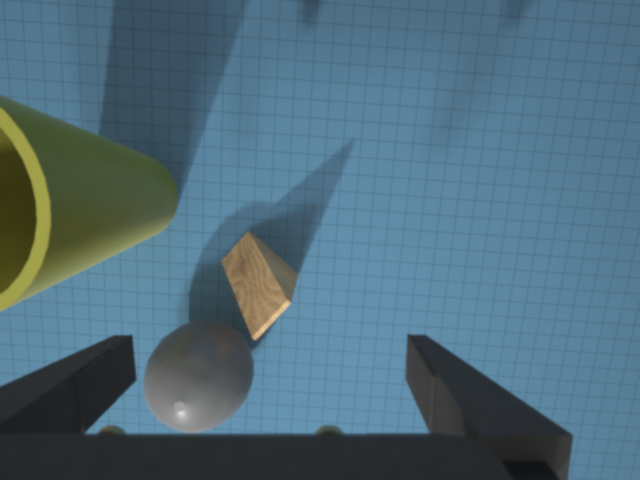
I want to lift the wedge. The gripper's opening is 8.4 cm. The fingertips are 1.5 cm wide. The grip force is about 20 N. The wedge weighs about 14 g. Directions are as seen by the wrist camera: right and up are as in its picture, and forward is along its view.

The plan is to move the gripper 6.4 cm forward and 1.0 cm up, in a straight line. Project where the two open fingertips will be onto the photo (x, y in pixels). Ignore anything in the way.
(207, 292) and (372, 292)

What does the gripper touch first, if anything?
Nothing

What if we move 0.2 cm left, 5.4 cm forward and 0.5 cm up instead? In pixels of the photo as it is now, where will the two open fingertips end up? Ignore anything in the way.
(195, 305) and (371, 304)
